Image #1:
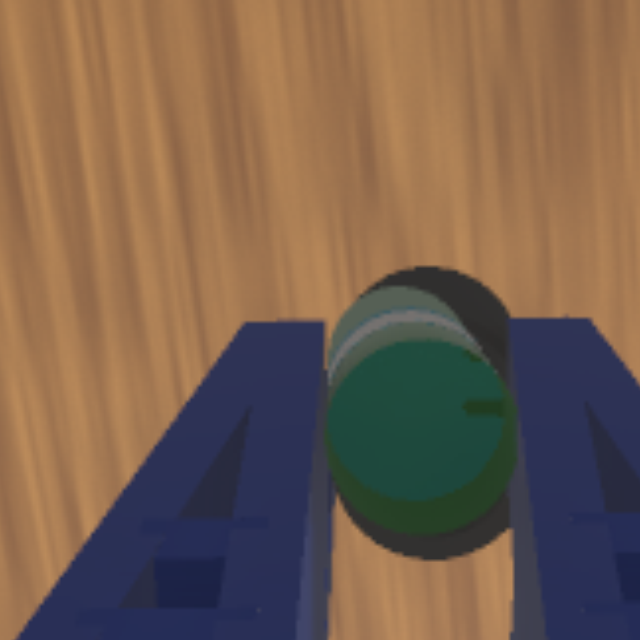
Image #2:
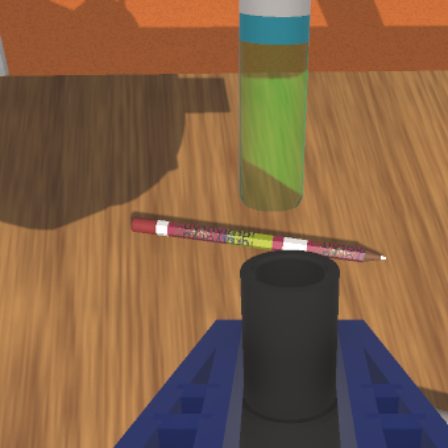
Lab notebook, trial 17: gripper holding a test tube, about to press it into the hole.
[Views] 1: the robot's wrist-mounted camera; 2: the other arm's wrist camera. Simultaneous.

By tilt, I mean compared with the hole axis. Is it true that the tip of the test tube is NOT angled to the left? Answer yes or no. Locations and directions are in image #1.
no

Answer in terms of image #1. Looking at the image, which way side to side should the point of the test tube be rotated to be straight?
Right

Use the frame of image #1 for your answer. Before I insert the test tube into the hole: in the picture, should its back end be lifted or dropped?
Dropped

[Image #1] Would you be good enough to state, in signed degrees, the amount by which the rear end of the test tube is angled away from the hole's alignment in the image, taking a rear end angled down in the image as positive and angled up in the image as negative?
-2°

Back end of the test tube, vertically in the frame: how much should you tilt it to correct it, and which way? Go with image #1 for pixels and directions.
2°, down

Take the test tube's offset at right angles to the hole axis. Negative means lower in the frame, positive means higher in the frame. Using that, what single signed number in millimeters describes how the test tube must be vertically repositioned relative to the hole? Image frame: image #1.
-7.5 mm

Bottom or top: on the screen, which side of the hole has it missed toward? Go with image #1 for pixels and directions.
top

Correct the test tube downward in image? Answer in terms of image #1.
Yes

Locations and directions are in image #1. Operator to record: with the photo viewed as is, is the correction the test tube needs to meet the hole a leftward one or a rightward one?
Rightward

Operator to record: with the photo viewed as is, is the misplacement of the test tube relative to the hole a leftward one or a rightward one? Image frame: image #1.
Leftward
